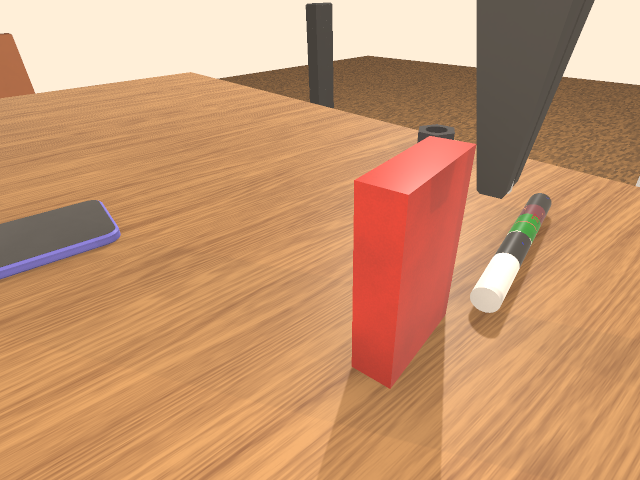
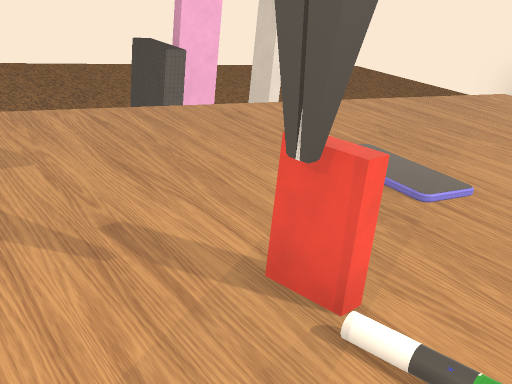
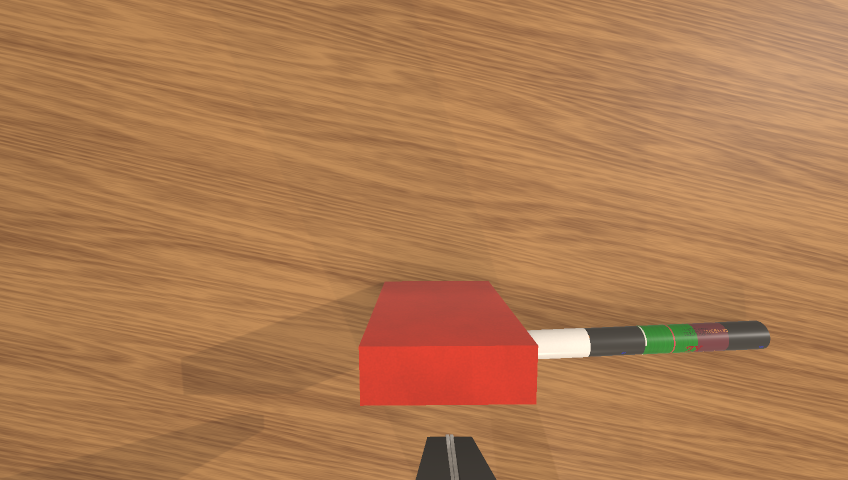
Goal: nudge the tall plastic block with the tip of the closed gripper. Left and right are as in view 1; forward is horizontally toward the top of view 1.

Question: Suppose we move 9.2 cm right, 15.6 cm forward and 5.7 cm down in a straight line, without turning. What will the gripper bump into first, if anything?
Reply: Nothing
